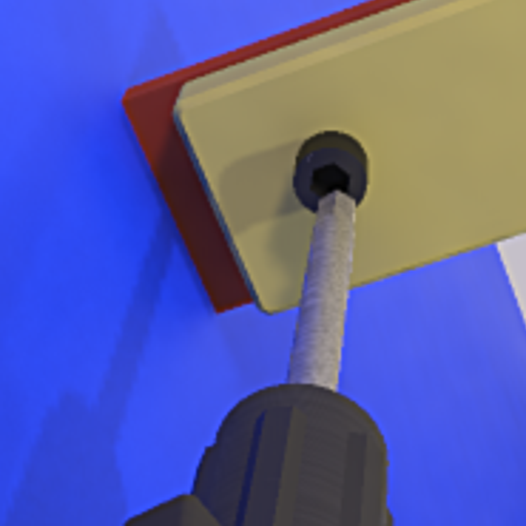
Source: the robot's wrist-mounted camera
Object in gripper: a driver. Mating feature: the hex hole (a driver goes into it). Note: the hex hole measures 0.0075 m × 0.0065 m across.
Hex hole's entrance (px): (330, 182)
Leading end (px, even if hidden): (337, 208)
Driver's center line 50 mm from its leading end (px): (315, 357)
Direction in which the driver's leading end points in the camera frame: [0.10, -0.38, 0.92]
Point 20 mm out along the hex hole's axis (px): (326, 230)
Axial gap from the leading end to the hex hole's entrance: 2.3 mm
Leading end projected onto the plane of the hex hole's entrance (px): (337, 202)

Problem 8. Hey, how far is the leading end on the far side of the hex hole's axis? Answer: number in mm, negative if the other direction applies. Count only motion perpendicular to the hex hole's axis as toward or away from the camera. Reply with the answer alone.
+3.6

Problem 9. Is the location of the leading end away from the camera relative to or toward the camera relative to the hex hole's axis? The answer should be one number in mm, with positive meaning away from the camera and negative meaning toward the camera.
+3.6

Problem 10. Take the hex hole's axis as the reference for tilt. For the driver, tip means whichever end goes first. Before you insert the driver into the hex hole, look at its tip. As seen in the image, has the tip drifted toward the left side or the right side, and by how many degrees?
The right side, 2 degrees

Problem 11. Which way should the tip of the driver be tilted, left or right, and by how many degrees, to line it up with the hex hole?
Left, 2 degrees

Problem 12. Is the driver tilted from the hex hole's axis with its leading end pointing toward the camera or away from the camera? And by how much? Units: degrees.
Toward, 1°

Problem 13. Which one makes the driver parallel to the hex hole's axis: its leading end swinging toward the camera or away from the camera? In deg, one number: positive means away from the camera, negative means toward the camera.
+1
